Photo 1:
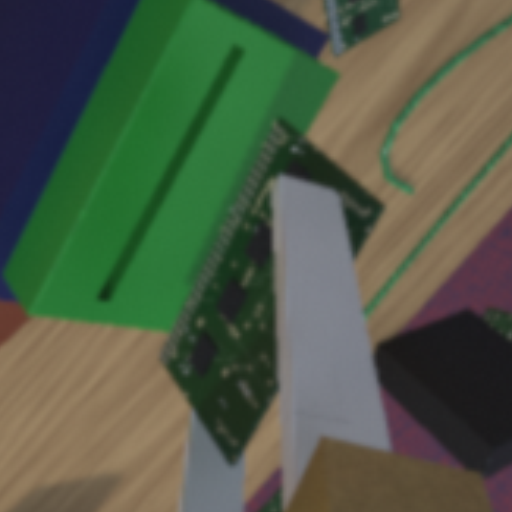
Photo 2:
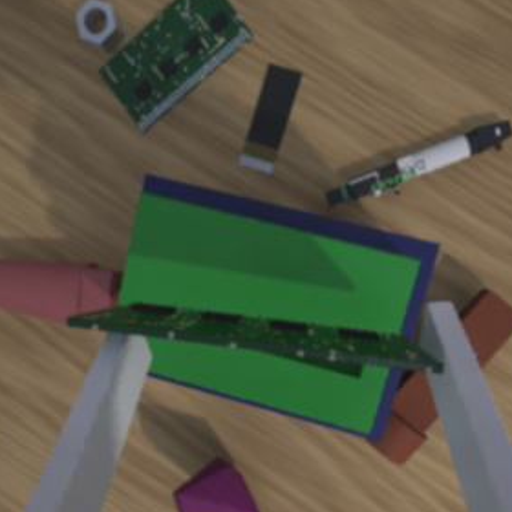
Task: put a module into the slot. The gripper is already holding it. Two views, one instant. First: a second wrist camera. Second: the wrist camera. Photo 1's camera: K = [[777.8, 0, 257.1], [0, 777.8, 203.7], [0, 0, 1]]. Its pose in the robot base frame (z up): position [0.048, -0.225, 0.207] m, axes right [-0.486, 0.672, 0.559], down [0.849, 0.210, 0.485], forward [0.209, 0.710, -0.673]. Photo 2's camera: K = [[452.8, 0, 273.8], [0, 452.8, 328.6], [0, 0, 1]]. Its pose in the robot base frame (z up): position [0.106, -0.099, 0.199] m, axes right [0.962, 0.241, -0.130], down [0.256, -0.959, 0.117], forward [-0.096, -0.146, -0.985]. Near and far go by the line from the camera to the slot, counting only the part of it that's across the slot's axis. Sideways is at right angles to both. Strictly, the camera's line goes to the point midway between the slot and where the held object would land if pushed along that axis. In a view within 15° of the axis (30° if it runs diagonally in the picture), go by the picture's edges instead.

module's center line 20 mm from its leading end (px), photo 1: (266,302)
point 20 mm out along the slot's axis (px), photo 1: (217,226)
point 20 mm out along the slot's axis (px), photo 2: (227,353)
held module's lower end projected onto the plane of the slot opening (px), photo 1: (184,211)

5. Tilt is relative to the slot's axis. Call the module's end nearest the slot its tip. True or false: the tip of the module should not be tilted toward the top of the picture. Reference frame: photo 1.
True
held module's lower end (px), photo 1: (216,243)
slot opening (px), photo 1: (168,178)
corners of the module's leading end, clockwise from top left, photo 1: (275,120), (280,122), (164,352), (158,352)
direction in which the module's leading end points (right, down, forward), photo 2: [0.07, -0.14, 0.99]

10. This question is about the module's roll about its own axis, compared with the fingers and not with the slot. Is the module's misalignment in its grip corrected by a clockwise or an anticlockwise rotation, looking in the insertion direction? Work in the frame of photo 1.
Anticlockwise

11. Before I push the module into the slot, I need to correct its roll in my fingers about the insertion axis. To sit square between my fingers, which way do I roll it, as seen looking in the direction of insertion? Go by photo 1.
Counterclockwise

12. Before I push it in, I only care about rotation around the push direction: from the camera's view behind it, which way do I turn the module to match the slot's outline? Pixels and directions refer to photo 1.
Clockwise

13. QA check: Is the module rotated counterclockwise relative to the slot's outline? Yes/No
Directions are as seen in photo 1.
Yes
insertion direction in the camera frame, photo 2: [0.13, -0.12, 0.98]
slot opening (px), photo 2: (244,340)

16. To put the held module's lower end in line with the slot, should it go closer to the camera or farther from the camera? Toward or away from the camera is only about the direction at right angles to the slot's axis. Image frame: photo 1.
closer
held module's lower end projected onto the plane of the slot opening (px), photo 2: (275,315)
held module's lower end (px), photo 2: (267,320)

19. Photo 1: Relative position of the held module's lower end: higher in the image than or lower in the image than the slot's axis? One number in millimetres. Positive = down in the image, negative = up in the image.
2.7
